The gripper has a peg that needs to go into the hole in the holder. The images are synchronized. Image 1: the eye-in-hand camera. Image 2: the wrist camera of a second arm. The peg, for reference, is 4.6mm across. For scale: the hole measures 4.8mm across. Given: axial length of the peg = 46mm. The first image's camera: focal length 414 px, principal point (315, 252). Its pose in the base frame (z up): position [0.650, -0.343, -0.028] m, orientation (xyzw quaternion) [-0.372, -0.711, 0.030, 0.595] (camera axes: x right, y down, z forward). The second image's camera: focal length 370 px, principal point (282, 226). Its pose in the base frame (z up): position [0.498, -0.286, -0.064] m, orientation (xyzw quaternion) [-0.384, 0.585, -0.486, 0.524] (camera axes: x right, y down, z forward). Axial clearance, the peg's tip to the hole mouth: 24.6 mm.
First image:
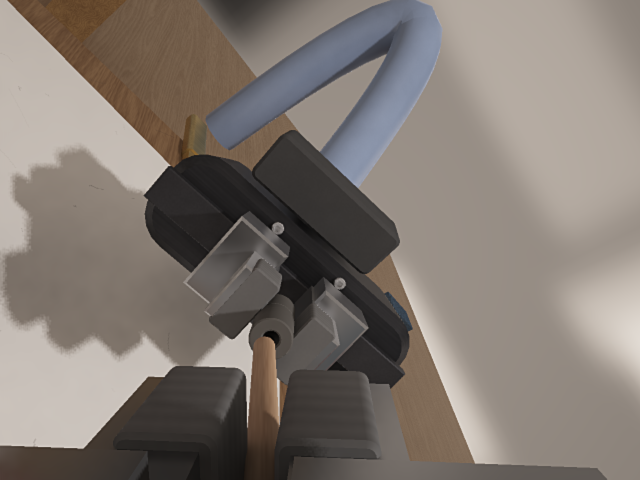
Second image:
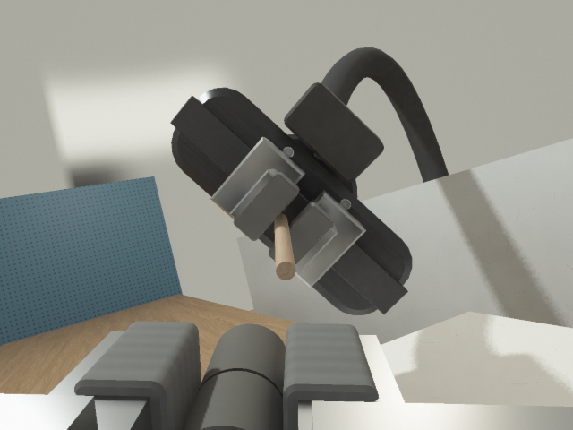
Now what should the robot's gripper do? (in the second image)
Tilt the peg's rear end 4° right and 3° farther from the camera, pivoting on its tip. Move the peg 4 mm left and 8 mm farther from the camera. Then push it straight in.
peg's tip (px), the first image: (264, 346)
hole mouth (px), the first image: (270, 339)
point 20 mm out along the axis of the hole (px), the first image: (263, 373)
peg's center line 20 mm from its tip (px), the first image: (263, 394)
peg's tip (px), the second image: (285, 271)
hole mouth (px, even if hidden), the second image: (251, 356)
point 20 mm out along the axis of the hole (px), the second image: (261, 306)
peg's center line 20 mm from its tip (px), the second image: (283, 243)
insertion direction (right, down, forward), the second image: [-0.04, 0.21, -0.98]
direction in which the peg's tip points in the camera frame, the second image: [0.03, 0.27, -0.96]
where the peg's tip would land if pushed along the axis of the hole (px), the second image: (281, 319)
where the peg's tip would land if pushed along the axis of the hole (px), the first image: (272, 309)
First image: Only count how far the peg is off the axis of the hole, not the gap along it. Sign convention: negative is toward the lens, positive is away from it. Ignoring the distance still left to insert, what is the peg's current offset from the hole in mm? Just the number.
-9
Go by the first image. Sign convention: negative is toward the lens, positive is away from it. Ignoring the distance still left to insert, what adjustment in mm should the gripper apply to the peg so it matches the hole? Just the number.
9
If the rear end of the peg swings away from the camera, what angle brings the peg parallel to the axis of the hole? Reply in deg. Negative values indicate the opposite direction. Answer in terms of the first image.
1
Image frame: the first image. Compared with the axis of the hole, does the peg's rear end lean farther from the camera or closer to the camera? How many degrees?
1° closer
